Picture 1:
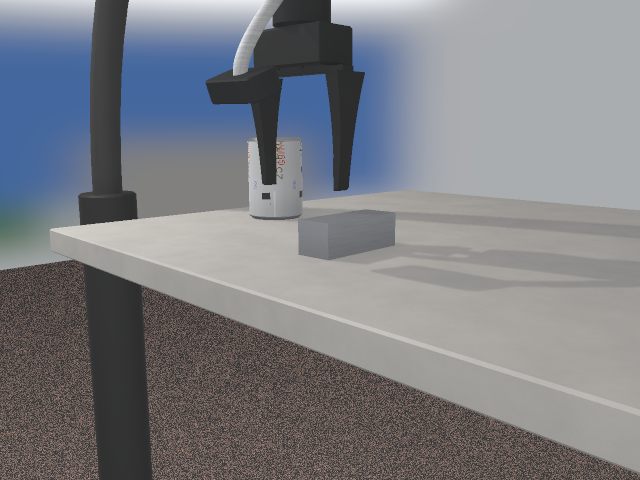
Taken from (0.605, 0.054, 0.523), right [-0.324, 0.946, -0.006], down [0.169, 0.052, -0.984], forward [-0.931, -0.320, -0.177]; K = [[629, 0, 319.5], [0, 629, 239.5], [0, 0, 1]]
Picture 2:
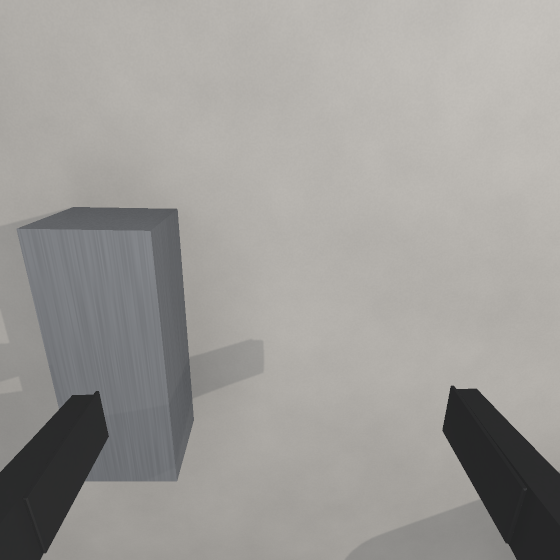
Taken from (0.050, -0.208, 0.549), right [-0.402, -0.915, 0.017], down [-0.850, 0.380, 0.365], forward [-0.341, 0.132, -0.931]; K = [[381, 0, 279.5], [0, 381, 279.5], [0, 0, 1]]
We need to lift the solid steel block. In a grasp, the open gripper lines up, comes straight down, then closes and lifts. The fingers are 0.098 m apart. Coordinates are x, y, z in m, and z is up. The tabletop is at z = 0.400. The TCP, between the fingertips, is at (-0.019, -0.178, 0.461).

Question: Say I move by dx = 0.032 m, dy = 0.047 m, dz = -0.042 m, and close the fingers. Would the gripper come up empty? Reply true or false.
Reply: false

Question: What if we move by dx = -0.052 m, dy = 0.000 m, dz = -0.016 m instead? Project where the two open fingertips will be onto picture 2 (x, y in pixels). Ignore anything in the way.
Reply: (201, 486) and (462, 481)

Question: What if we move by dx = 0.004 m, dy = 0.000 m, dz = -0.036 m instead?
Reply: (138, 338) and (402, 335)

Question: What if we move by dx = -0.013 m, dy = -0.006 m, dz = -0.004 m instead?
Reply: (148, 429) and (468, 424)

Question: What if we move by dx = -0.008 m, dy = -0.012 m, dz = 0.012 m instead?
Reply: (140, 453) and (517, 446)
